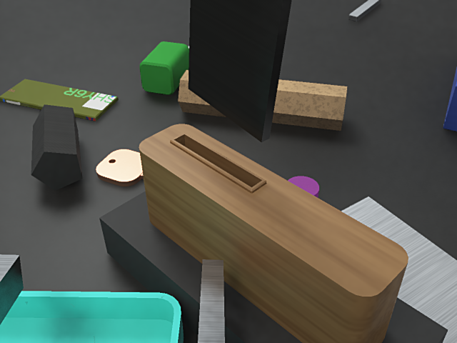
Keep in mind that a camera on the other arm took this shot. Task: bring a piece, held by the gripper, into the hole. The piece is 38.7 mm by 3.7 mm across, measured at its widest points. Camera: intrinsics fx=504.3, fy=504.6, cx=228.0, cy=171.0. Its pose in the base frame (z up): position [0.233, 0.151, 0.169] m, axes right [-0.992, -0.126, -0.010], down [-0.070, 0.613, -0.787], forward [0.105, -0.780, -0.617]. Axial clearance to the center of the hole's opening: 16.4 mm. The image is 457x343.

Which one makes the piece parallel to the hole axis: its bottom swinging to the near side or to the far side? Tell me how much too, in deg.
Near side, 4°

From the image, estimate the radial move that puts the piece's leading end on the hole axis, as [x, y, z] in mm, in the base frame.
[3.5, 5.2, 0.0]

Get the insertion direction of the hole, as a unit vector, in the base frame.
[0.00, 0.00, -1.00]

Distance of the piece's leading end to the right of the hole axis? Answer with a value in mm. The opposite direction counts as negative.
4.3

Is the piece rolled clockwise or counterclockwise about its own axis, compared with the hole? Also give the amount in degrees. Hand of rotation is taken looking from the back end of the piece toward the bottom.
Clockwise, 4°

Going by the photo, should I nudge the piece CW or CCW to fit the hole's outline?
Nudge it 4° CCW.

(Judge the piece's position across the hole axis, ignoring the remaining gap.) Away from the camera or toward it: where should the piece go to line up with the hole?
Toward it

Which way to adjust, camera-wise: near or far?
Near.

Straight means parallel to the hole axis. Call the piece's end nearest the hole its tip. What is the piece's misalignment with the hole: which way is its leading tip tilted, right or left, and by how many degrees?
Left, 5 degrees

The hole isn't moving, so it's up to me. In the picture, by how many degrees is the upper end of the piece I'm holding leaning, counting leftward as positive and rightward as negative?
-5°
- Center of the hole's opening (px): [215, 158]
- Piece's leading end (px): [226, 112]
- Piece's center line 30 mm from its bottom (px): [233, 32]
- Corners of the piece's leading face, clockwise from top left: [188, 89], [195, 86], [269, 138], [261, 143]
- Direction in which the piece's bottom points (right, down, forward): [-0.07, 0.74, 0.66]
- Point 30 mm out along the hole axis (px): [213, 84]
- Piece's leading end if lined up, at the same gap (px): [214, 120]
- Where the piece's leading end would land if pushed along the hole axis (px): [227, 151]
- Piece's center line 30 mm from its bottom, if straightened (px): [225, 29]
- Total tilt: 6°
